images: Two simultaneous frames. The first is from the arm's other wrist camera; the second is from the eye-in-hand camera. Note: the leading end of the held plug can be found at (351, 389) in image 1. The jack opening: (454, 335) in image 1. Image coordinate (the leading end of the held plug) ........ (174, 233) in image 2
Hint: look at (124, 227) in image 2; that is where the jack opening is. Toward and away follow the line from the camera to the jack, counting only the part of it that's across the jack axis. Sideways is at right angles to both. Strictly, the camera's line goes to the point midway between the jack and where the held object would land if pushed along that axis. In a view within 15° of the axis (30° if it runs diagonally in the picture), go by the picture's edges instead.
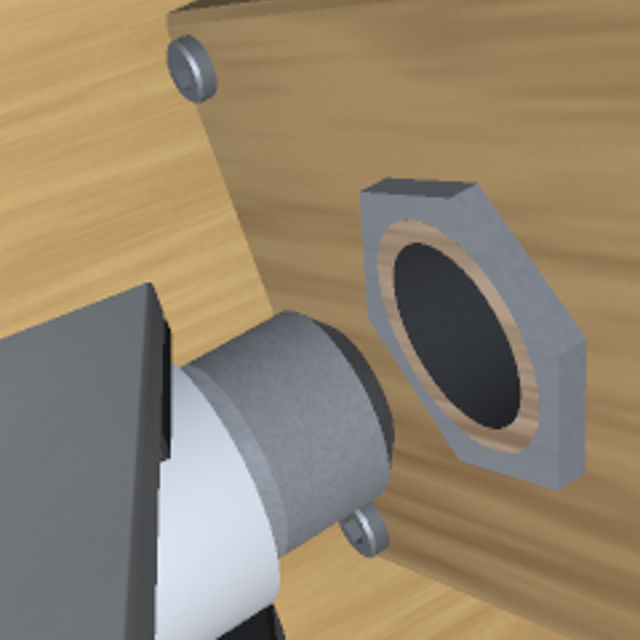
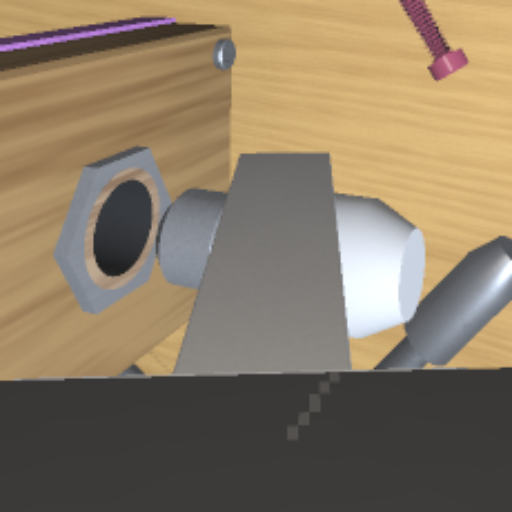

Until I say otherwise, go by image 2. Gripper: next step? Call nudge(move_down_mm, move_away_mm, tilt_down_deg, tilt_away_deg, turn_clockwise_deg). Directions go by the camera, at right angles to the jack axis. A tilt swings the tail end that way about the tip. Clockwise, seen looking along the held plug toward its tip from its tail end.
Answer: nudge(0.4, -1.0, 0, 0, 0)
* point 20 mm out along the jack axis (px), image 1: (250, 455)
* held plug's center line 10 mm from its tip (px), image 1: (246, 451)
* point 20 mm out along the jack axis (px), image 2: (223, 244)
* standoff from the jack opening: 10 mm
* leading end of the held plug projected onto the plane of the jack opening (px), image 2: (128, 225)
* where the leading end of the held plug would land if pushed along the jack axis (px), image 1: (447, 333)
